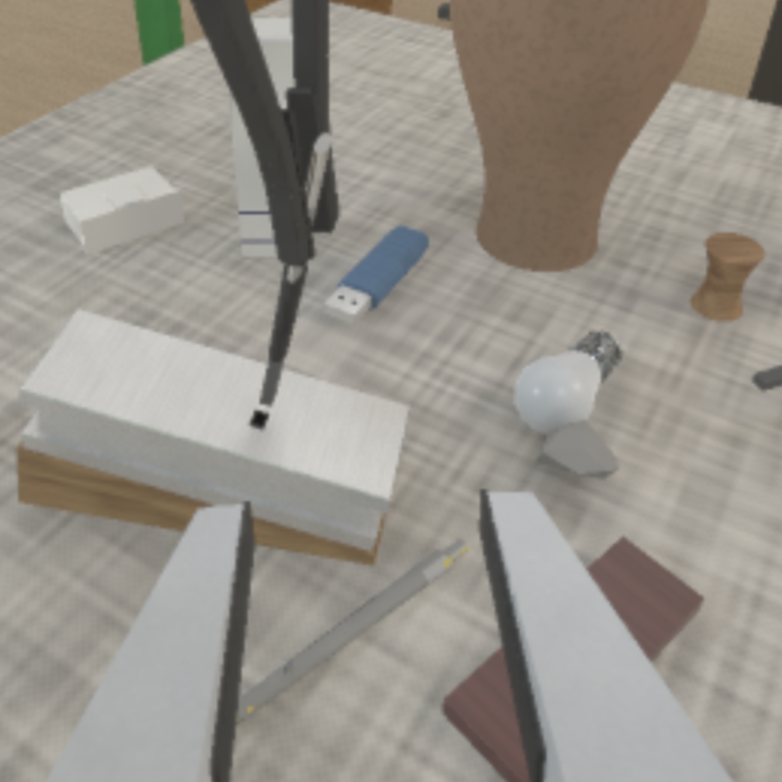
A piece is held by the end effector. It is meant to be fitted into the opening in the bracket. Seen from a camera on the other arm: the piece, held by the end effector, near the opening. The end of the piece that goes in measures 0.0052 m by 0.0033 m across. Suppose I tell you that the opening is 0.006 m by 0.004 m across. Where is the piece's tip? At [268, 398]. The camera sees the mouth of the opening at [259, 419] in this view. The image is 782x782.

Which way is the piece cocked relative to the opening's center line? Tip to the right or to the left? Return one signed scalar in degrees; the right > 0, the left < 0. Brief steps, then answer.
Tip at [268, 398]
50 mm back along its center line: [301, 241]
If it were straight, that would be at [299, 242]
The difference has a component of 1.9 px to the right
At about 4.65 px/mm, that's 1.9 / 4.65 = 0.4 mm
Its back end leans asin(0.4 / 50) = 0° that way
Answer: 0

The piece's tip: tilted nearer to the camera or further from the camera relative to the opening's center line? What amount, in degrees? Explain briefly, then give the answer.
If it were straight, the piece would be seen about 43° from end-on
It's seen about 43° from end-on
Its back end leans 43 - 43 = 0°
Answer: 0 degrees

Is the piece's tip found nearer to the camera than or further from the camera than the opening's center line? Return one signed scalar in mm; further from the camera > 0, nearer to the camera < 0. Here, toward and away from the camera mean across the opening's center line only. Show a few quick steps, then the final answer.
Tip at [268, 398], opening at [259, 419]
Gap along the axis ≈ 4.9 mm
Pushed straight in, it lands at [265, 411]
Its miss has a component of 9.1 px further from the camera
Scale that way ≈ 3.0 px/mm
Offset = 9.1 / 3.0 = 3.0 mm
Answer: +3.0

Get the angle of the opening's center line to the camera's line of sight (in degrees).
41 degrees

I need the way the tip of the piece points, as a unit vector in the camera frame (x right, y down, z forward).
[-0.21, 0.76, 0.61]

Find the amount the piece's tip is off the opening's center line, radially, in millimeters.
3.2 mm
